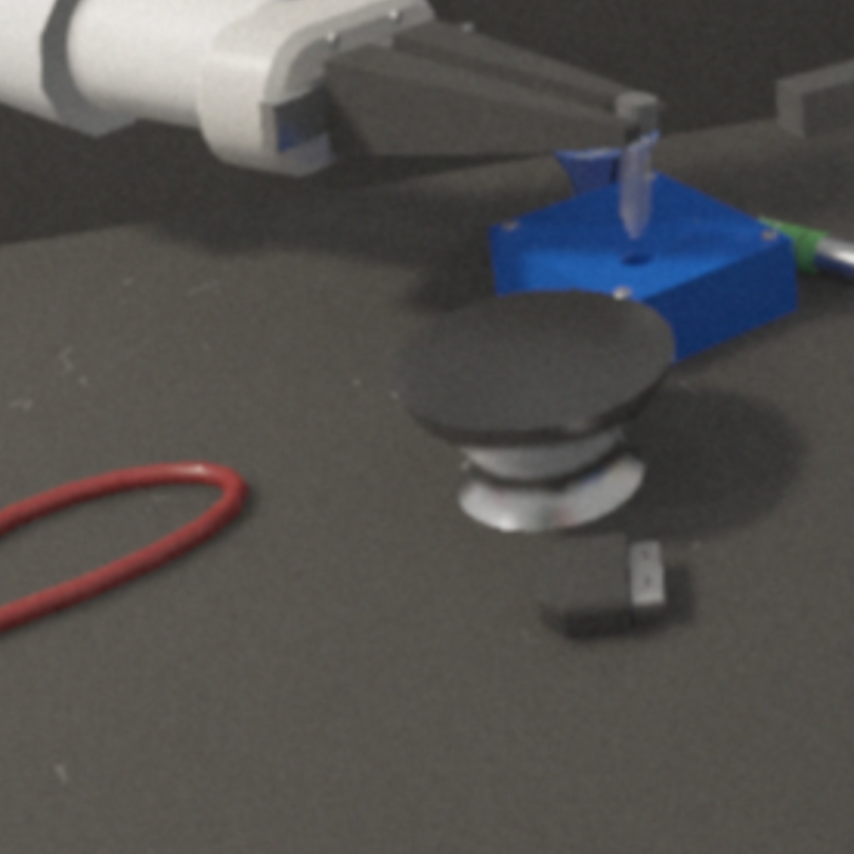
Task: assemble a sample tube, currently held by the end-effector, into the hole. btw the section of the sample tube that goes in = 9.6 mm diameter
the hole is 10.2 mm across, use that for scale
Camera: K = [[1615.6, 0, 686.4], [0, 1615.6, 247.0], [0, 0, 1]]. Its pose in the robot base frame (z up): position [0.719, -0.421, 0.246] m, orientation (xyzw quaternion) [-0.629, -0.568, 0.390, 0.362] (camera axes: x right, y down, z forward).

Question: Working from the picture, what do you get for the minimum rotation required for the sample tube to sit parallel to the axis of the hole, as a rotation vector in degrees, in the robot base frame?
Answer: [6, 4, 0]
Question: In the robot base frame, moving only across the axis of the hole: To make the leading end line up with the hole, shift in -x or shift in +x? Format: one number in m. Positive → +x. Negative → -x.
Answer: -0.0032
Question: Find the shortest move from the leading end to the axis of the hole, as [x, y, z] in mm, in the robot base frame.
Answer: [-3.2, -0.1, 0.0]
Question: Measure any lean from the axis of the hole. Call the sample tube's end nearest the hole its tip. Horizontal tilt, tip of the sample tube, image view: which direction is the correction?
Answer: Right
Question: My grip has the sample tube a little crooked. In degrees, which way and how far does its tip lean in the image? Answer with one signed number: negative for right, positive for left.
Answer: 6°
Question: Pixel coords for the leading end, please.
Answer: (635, 237)
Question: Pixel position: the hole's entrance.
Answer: (637, 258)
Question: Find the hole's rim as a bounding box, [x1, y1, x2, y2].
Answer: [621, 251, 653, 265]
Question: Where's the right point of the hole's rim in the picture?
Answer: (653, 256)
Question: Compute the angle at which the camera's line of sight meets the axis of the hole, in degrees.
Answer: 64 degrees
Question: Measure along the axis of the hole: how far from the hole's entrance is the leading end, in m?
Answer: 0.0088 m
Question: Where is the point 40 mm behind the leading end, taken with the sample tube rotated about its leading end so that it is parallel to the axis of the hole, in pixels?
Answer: (623, 115)
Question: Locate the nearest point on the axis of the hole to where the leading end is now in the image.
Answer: (635, 232)
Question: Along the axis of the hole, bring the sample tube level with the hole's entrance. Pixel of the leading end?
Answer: (638, 262)
